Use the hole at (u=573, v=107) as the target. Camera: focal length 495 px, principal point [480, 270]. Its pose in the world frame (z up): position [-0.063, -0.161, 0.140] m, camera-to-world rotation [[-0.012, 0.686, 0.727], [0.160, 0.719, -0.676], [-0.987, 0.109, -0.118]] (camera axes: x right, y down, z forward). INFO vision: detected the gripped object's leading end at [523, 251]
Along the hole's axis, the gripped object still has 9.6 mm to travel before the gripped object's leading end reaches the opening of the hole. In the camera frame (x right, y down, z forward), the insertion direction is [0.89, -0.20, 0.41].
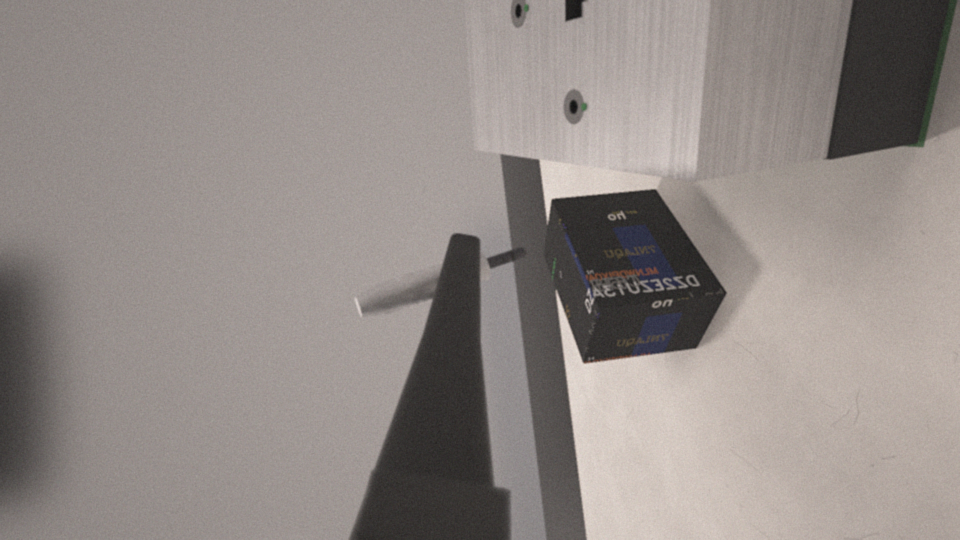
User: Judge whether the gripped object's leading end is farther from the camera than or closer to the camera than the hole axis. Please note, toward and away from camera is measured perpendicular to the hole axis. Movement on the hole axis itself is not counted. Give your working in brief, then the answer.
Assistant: Leading end at [523, 251], hole at [573, 107]
Gap along the axis ≈ 9.6 mm
Pushed straight in, it lands at [549, 246]
Its miss has a component of 41.5 px farther from the camera
Scale that way ≈ 2.0 px/mm
Offset = 41.5 / 2.0 = 20.8 mm
Final answer: farther
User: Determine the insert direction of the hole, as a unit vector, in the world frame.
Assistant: [0.15, -0.28, -0.95]
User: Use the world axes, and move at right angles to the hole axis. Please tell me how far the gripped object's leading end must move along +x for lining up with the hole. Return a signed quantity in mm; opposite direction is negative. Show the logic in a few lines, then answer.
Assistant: Move down in the image ≈ -38.1 mm, along [0.78, 0.63, -0.07]
Move farther from the camera ≈ -20.7 mm, along [0.61, -0.73, 0.31]
x: -38.1 × 0.78 + -20.7 × 0.61 = -42.3 mm
Final answer: -42.3
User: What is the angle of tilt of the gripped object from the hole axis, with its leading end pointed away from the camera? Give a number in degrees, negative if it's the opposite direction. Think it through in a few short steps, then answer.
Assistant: If it were straight, the gripped object would be seen about 61° from end-on
It's seen about 64° from end-on
Its rear end leans 64 - 61 = 3° farther from the camera, so its leading end points closer to the camera
Final answer: -3
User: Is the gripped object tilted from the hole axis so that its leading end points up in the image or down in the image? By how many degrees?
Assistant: 6° up
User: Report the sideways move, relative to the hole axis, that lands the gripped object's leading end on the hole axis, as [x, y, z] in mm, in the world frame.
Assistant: [-42.3, -8.8, -3.9]
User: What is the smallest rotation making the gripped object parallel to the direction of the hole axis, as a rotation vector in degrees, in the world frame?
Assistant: [1, -6, 2]
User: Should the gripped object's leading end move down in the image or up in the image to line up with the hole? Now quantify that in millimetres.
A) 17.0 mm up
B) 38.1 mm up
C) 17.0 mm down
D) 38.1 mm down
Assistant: B
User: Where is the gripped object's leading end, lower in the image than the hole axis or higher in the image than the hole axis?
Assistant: lower
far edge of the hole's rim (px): [569, 108]
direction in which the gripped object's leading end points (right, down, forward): [0.89, -0.30, 0.35]
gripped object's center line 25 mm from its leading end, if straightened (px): [449, 268]
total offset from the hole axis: 43.4 mm
